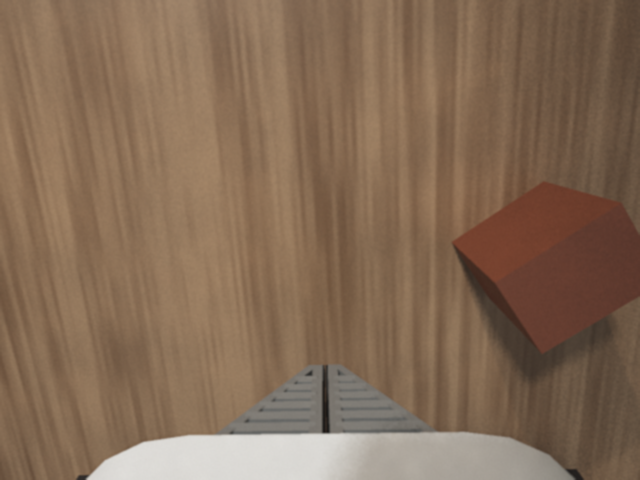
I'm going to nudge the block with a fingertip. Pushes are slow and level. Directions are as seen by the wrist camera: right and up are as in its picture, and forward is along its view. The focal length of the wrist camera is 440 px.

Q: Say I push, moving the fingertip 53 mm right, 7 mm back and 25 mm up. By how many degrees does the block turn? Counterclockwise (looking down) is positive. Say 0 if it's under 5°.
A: 53
